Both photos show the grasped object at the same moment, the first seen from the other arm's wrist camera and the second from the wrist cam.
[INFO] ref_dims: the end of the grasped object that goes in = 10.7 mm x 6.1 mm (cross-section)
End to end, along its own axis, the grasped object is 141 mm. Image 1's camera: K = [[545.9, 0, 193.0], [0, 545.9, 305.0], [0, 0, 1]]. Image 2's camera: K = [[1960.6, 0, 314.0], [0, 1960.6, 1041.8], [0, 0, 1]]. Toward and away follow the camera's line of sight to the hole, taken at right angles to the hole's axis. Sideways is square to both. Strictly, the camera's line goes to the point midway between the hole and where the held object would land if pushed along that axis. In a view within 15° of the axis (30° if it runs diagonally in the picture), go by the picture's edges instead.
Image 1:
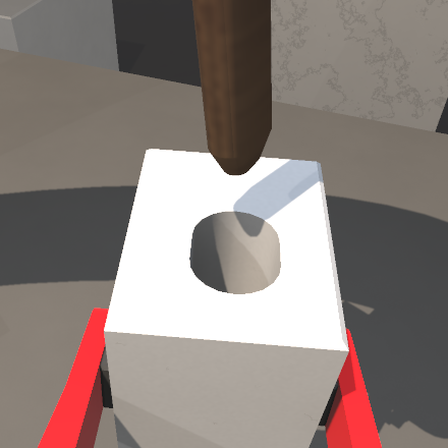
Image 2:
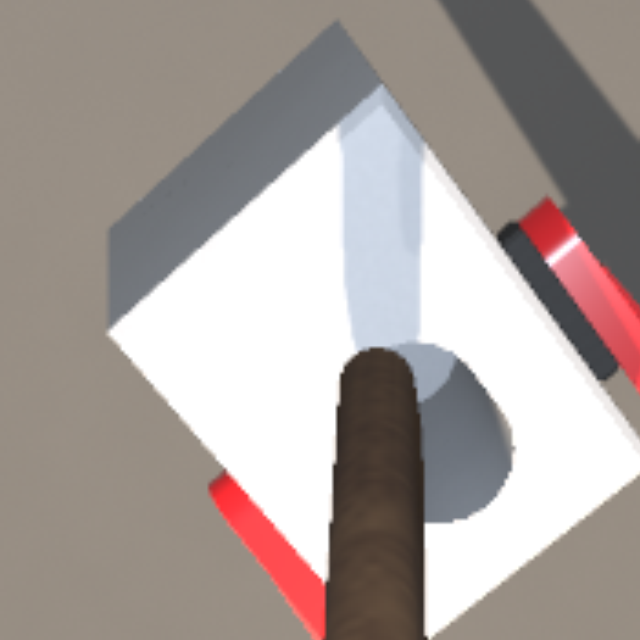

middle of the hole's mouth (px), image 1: (235, 249)
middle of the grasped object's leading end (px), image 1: (241, 162)
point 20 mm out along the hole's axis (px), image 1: (253, 115)
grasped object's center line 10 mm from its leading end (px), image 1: (237, 92)
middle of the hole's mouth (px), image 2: (429, 435)
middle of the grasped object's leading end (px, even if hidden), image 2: (381, 393)
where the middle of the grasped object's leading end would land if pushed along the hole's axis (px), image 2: (370, 363)
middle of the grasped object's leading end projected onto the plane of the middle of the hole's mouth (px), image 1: (235, 212)

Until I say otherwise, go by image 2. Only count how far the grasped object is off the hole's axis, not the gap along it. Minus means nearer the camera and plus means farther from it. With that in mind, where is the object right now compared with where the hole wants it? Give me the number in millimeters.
-8 mm

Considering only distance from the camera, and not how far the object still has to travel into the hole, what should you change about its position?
Move it farther from the camera

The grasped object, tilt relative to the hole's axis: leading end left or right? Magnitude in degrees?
8.5 degrees right

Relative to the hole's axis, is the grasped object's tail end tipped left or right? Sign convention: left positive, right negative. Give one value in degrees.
8.5

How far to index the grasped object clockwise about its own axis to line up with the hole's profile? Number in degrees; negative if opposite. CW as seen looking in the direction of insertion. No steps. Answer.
-29.2

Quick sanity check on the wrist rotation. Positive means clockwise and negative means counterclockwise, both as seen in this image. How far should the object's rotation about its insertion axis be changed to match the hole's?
-29.2°

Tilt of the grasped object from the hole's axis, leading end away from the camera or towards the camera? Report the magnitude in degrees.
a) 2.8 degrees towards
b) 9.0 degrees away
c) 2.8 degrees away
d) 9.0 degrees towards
a

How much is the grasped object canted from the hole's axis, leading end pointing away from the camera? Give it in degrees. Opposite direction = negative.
-2.8

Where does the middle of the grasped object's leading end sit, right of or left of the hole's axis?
left

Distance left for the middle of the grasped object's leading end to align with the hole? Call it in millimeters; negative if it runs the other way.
-2

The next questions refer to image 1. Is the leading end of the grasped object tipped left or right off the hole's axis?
right

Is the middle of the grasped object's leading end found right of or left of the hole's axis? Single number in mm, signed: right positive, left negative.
-1
